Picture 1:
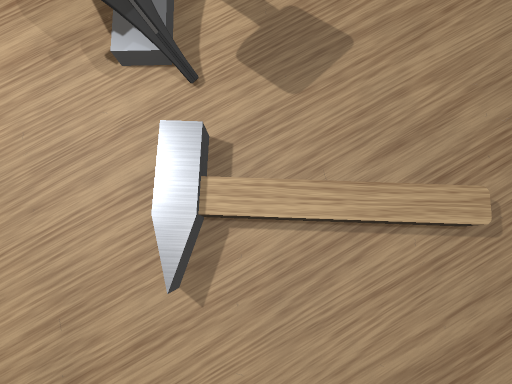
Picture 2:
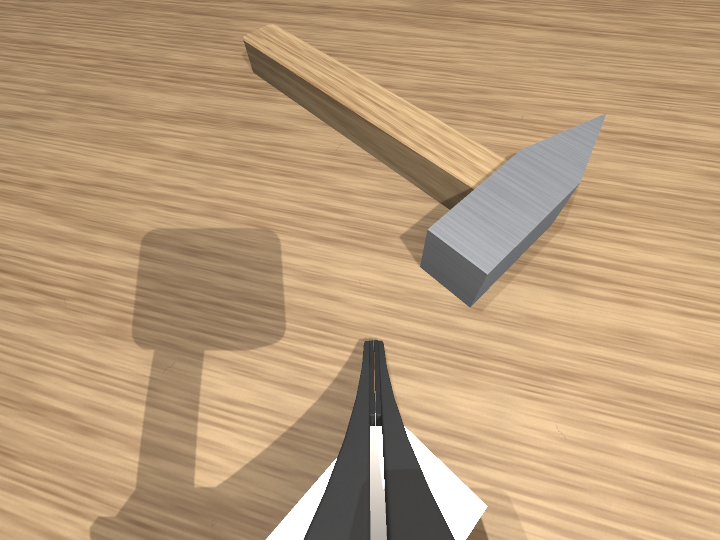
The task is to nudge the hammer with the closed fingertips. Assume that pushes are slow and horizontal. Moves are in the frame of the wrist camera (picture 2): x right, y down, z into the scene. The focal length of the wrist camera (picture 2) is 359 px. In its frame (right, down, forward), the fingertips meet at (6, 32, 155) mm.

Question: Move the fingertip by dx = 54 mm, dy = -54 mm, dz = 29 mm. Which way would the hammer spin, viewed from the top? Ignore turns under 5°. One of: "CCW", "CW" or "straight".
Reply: straight
